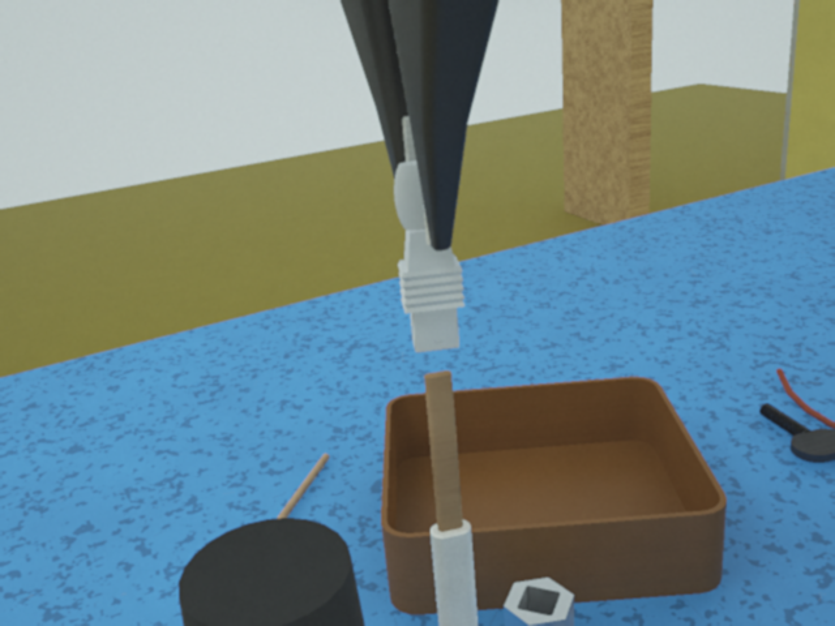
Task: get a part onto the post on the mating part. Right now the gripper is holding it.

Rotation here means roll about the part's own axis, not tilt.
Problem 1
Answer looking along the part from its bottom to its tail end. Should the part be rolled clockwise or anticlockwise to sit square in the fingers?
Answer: Clockwise
